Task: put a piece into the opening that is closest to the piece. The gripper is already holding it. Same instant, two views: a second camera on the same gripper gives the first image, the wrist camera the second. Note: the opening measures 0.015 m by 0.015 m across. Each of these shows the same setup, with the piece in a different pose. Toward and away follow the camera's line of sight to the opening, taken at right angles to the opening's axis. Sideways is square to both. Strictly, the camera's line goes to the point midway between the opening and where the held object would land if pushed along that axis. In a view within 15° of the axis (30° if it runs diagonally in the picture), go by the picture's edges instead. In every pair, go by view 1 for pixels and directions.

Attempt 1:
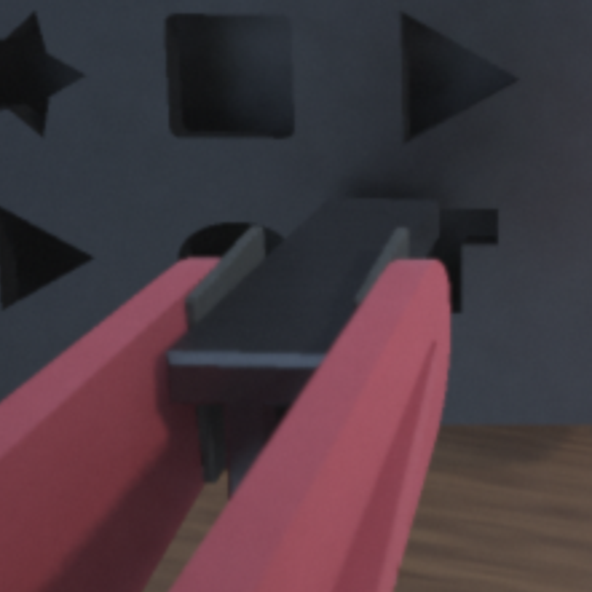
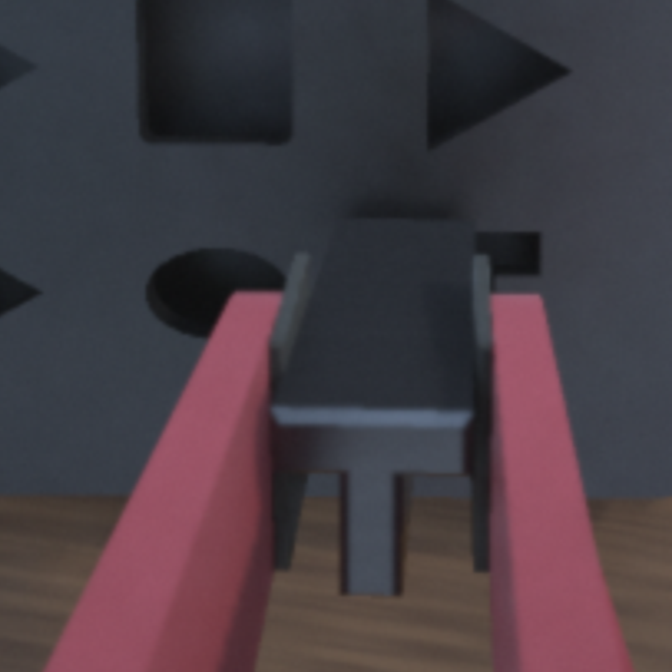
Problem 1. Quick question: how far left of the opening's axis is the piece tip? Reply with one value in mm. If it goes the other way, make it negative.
+7
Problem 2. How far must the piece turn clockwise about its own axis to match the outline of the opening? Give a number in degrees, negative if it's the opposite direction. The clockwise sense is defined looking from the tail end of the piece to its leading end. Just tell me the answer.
0
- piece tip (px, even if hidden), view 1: (386, 249)

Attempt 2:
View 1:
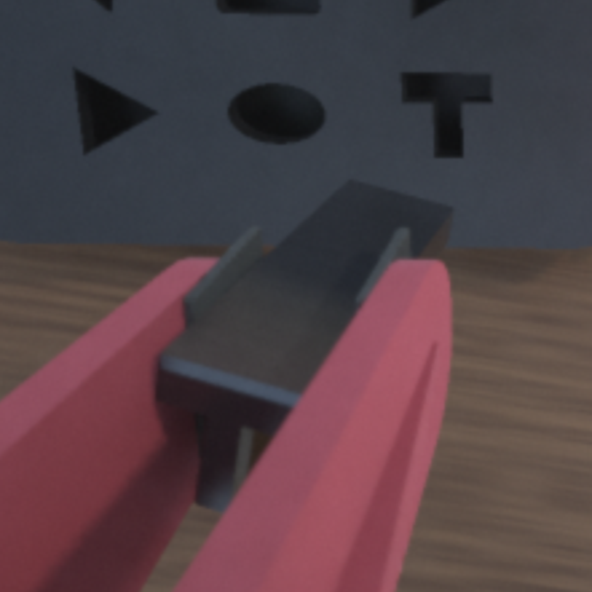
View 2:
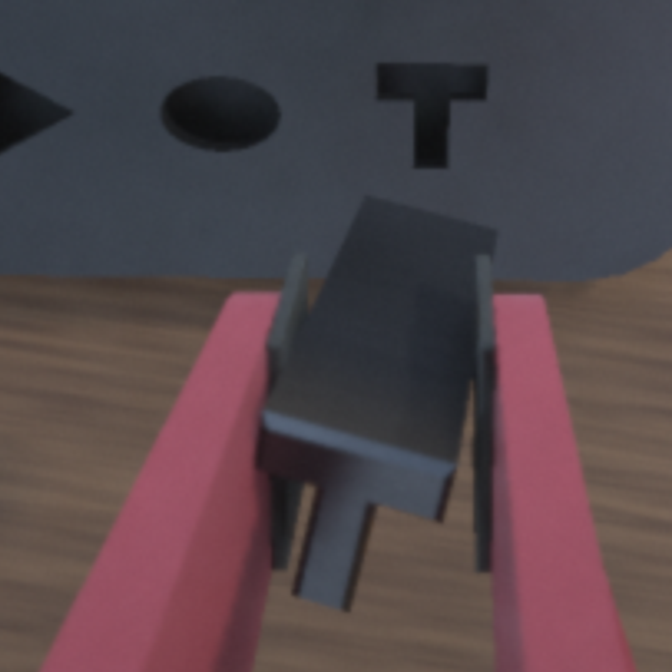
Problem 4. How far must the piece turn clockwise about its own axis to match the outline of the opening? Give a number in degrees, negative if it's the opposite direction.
-12
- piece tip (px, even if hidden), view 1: (395, 239)

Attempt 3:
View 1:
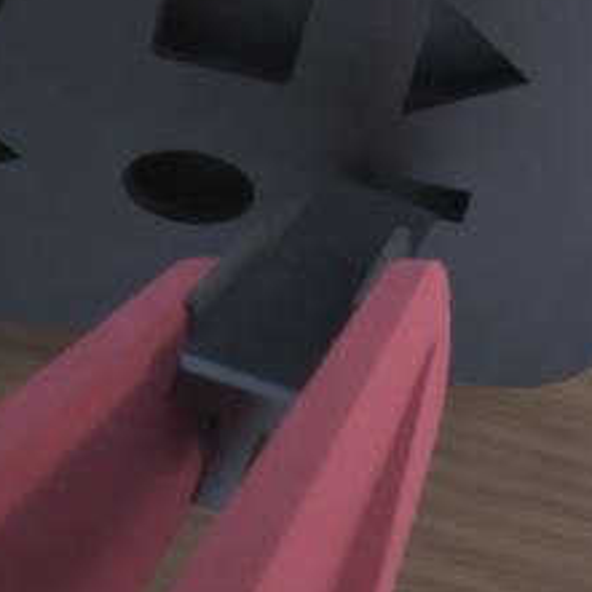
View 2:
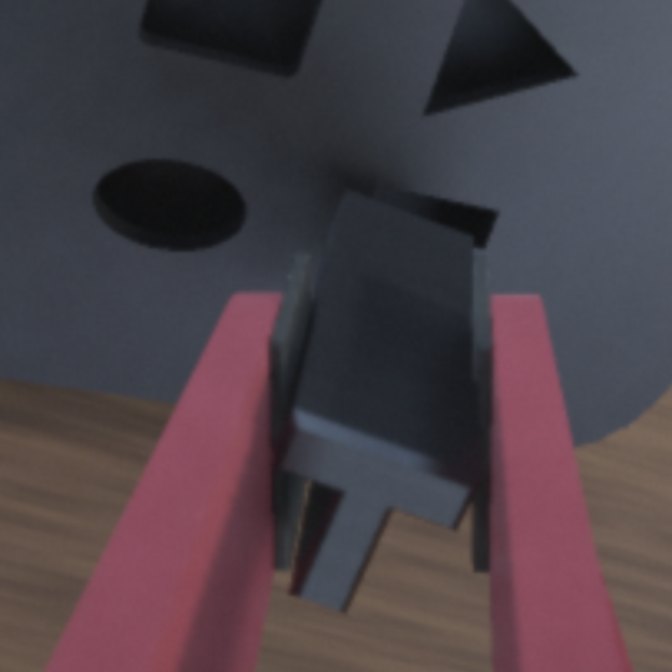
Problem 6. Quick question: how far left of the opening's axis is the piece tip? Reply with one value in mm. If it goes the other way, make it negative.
+5
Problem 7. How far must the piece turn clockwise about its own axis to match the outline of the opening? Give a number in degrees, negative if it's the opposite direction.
-3
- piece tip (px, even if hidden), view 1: (369, 238)
